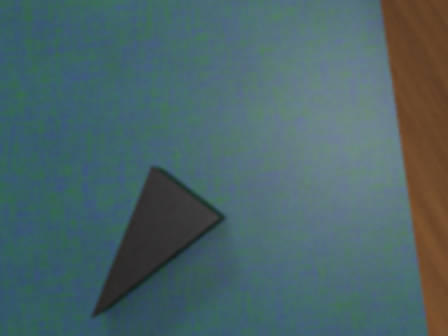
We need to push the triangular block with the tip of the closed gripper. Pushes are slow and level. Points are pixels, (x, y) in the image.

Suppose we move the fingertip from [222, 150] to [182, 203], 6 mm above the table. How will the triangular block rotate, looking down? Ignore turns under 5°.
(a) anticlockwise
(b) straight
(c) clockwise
b
